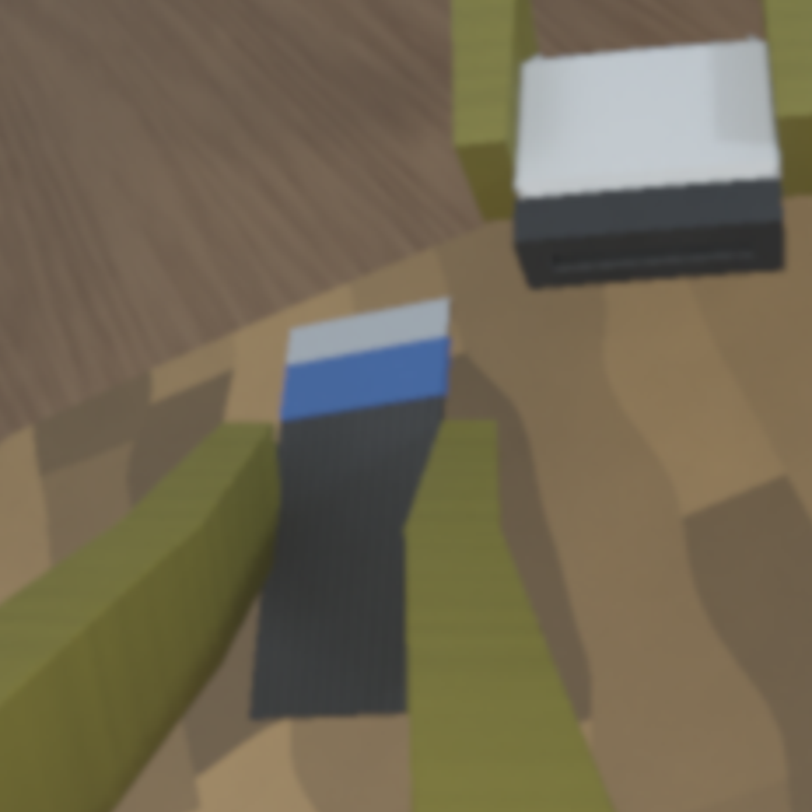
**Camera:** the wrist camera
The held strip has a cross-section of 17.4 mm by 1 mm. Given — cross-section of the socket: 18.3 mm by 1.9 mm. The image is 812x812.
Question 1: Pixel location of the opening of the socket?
[651, 256]

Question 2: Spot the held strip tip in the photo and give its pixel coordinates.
[370, 316]

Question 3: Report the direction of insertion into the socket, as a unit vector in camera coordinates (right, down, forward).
[0.00, -0.90, 0.43]

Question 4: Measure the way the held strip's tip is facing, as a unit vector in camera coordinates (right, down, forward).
[0.00, -0.91, 0.41]

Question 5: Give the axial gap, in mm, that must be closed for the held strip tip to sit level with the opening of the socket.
2.8 mm

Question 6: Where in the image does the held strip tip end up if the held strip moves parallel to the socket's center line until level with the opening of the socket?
[372, 291]

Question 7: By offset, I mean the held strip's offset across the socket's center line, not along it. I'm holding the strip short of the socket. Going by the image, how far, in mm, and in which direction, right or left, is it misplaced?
26.2 mm, left

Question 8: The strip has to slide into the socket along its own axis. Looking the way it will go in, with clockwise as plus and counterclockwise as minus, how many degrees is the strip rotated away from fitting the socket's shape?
-11°

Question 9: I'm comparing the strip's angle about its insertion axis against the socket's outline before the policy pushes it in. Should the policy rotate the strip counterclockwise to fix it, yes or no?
No.

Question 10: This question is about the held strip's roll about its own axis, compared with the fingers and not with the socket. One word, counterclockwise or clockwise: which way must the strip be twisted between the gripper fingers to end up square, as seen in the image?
clockwise

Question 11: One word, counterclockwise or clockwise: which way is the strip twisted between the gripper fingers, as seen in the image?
counterclockwise

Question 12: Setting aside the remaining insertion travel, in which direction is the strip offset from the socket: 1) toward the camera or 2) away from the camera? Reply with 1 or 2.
2

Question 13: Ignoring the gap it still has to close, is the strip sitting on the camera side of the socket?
No
